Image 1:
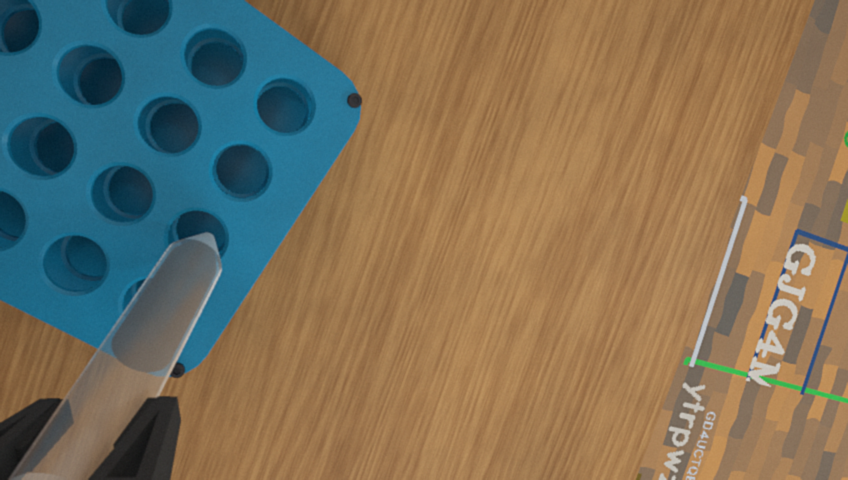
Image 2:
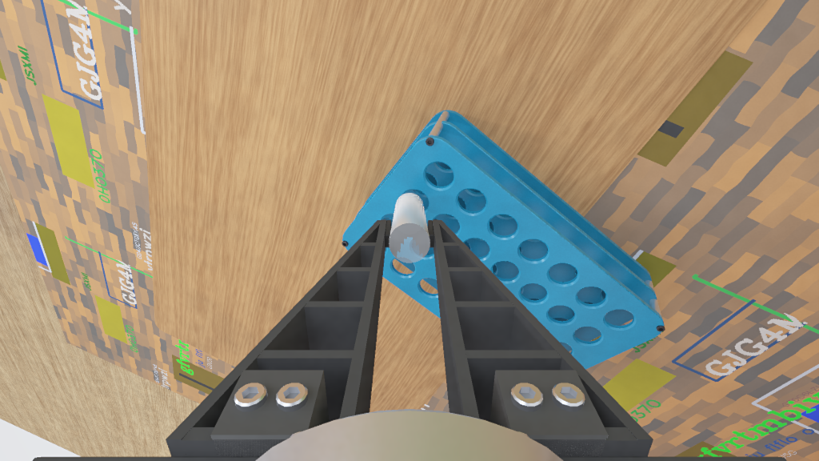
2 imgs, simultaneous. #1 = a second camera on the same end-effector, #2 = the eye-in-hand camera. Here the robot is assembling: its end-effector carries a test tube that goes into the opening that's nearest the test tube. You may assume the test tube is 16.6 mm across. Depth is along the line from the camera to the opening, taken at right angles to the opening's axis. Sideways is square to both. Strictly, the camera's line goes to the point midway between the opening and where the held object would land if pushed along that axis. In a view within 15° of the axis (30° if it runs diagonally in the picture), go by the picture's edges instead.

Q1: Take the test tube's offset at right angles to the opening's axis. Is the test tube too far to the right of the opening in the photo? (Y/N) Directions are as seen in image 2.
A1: N

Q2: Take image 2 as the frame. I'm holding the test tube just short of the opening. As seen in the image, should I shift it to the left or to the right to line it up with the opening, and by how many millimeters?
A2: To the right, 3.1 mm

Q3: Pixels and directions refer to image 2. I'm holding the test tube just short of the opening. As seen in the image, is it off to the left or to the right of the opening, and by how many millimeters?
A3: To the left, 3.1 mm

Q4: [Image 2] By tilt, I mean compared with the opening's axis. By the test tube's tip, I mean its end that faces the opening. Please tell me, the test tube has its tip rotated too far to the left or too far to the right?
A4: Too far to the left.

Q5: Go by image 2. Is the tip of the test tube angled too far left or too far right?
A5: Too far left

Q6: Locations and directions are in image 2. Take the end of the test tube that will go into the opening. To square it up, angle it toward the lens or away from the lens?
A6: Toward the lens

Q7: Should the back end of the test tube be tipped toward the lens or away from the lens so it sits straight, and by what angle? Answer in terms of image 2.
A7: Away from the lens, 26°
